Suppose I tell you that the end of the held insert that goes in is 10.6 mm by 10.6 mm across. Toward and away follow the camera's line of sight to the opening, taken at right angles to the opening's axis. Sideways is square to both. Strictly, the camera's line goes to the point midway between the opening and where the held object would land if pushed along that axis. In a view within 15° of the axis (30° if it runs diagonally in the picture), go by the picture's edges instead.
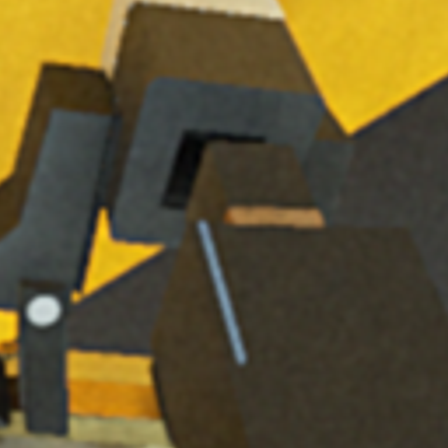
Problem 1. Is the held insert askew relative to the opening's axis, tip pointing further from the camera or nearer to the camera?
Nearer
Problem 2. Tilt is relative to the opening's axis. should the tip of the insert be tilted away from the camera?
yes
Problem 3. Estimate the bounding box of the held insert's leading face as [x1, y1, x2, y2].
[186, 141, 288, 214]
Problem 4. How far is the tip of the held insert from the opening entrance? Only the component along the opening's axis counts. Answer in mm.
2.1 mm
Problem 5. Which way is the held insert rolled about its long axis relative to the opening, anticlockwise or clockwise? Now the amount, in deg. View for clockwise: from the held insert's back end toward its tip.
Anticlockwise, 3°
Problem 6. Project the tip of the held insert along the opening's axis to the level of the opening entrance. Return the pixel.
[232, 171]
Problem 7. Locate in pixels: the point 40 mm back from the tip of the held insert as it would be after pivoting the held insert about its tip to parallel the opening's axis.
[310, 395]
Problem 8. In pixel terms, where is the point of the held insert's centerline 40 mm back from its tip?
[314, 418]
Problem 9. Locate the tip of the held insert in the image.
[235, 179]
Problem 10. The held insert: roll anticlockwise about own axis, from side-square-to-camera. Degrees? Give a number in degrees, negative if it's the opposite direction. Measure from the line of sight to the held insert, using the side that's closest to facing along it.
-33
